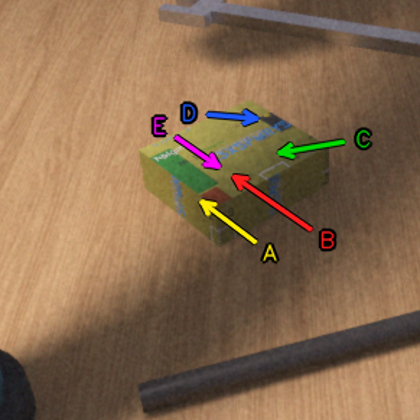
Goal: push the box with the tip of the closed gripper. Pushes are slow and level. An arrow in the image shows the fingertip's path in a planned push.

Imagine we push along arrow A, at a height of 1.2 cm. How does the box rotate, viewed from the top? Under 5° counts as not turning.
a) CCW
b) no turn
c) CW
c

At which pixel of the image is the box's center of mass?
(235, 167)

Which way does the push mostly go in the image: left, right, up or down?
left
